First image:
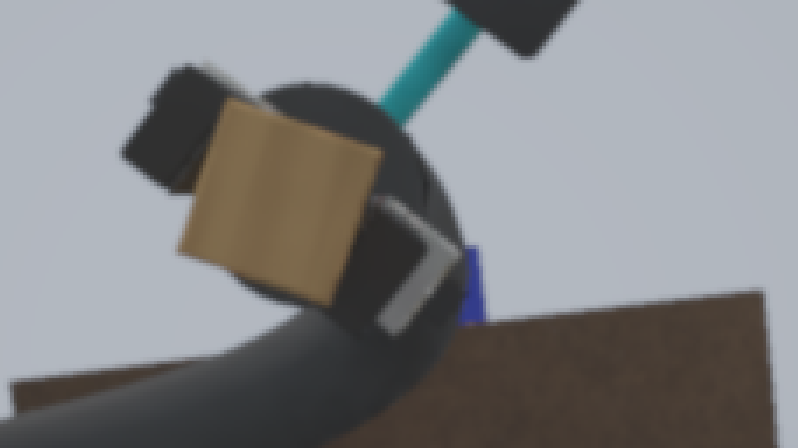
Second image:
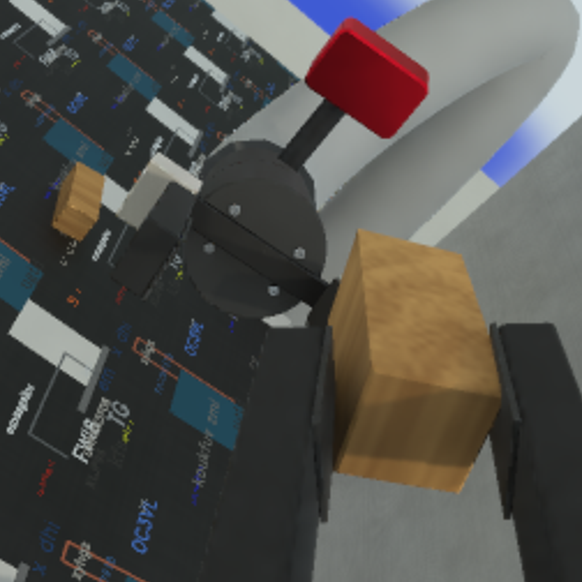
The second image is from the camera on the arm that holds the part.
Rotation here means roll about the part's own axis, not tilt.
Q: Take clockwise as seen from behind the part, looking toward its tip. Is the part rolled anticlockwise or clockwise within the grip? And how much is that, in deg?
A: 18° clockwise

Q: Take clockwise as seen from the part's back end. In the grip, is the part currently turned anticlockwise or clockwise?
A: clockwise

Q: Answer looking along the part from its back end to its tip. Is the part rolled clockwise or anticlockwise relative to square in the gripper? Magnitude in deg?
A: 18° clockwise
